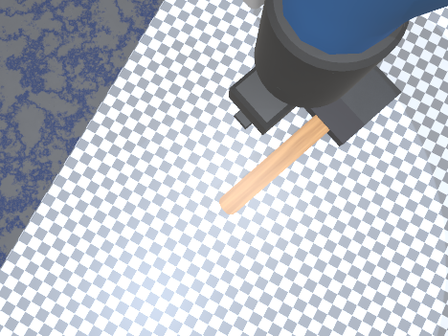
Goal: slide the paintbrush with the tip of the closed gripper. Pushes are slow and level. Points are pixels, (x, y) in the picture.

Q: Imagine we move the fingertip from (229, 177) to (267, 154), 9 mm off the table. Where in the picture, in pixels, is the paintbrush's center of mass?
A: (320, 124)

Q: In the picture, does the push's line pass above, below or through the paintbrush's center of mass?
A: Through it

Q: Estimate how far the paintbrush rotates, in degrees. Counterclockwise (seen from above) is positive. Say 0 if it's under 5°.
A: 0
